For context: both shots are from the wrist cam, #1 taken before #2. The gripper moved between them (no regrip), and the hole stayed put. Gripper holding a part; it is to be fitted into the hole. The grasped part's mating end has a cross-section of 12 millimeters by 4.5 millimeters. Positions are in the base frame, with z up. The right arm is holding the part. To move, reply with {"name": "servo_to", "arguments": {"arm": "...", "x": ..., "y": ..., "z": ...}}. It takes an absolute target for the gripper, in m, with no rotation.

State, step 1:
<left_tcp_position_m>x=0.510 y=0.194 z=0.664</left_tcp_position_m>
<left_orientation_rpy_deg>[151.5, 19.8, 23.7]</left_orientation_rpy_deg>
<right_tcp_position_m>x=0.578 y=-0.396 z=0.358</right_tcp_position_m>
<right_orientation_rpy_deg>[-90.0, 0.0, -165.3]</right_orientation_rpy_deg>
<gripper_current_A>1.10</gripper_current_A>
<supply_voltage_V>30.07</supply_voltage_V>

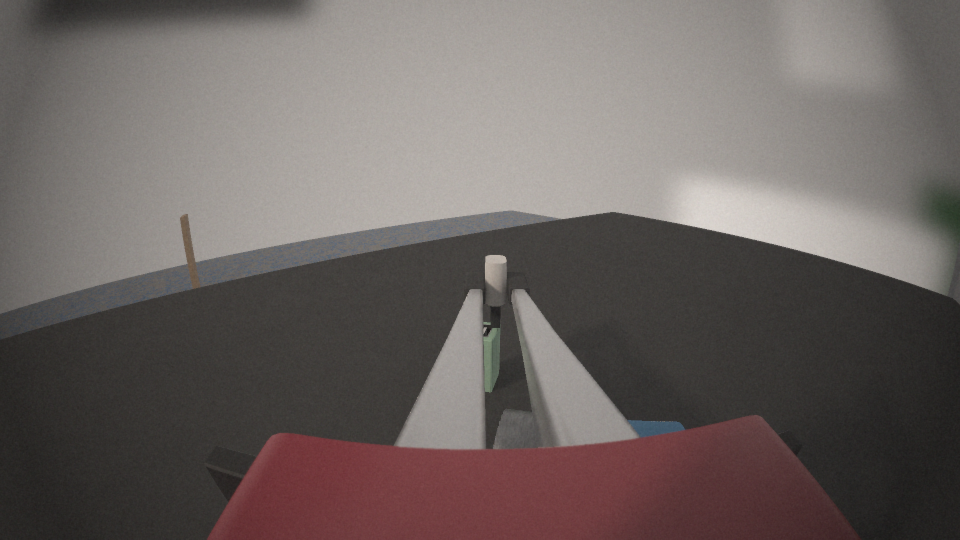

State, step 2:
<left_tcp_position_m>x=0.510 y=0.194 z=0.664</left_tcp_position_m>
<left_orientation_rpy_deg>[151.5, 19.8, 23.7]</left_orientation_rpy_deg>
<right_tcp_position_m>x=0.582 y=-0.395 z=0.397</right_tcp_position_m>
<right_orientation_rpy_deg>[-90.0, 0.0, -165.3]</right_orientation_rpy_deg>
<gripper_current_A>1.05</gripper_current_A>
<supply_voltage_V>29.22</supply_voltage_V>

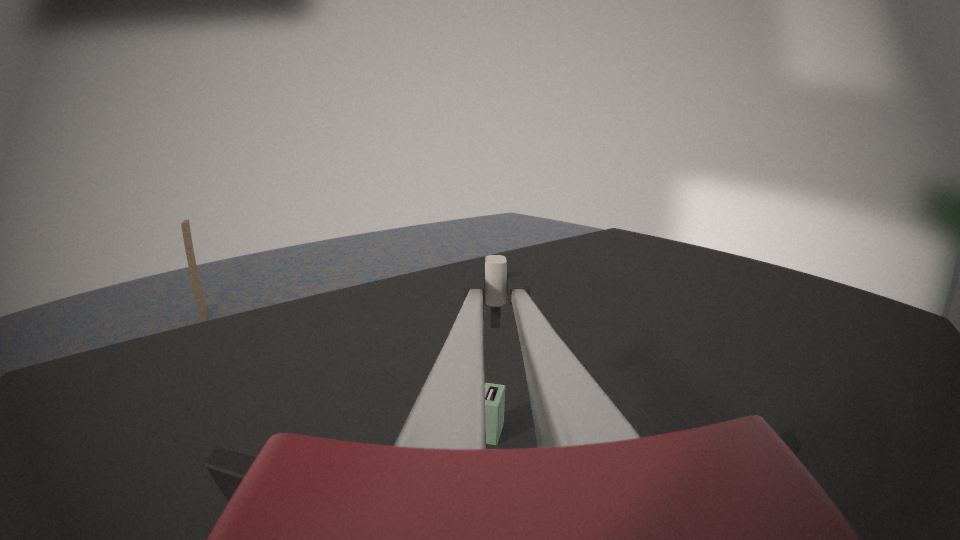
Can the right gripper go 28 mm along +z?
{"name": "servo_to", "arguments": {"arm": "right", "x": 0.582, "y": -0.395, "z": 0.425}}

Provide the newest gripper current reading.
1.05 A

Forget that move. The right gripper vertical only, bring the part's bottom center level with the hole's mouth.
{"name": "servo_to", "arguments": {"arm": "right", "x": 0.582, "y": -0.395, "z": 0.356}}
